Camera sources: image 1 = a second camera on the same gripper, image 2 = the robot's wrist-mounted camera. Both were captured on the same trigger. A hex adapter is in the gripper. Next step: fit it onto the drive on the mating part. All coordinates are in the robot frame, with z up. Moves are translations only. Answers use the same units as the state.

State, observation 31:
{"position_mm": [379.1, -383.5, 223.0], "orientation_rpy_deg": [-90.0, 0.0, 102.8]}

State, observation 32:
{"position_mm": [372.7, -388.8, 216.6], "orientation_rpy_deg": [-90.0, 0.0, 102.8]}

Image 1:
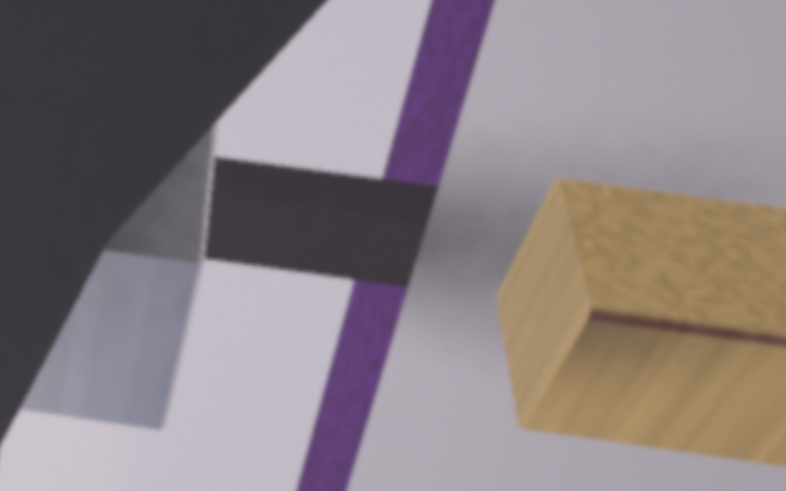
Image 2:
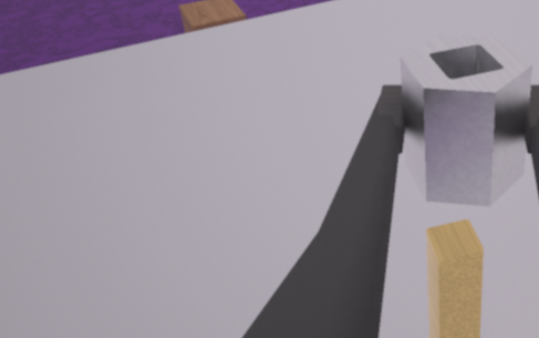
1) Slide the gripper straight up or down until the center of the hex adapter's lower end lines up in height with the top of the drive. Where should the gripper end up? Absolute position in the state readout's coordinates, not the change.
[372.7, -388.8, 192.6]
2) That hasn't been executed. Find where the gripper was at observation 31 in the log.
[379.1, -383.5, 223.0]
